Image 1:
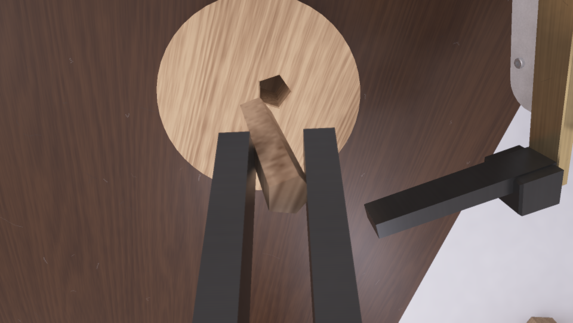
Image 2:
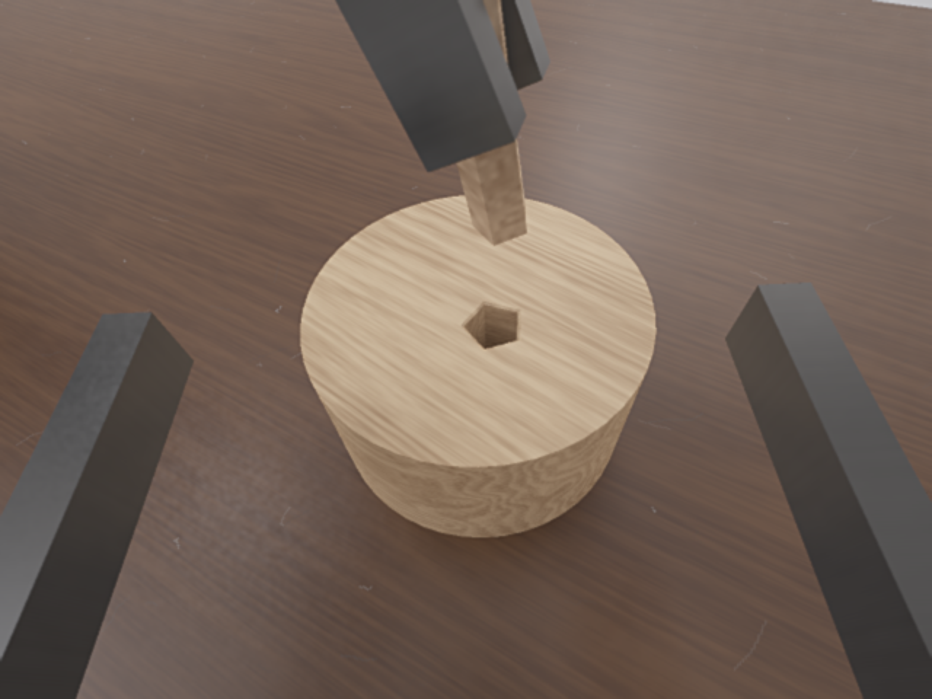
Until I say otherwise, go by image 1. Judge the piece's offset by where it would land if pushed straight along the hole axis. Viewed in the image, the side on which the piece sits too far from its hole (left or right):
Left

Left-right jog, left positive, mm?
-9.1 mm

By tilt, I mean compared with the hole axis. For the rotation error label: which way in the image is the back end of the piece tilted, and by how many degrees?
Right, 9.2°

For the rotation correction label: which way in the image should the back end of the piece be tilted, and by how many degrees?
Left, 9.2°

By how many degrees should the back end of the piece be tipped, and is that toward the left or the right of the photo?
9.2°, toward the left.

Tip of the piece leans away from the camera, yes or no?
No

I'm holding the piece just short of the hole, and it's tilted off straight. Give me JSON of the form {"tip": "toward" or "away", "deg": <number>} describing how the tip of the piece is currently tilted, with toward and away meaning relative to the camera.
{"tip": "toward", "deg": 6.4}
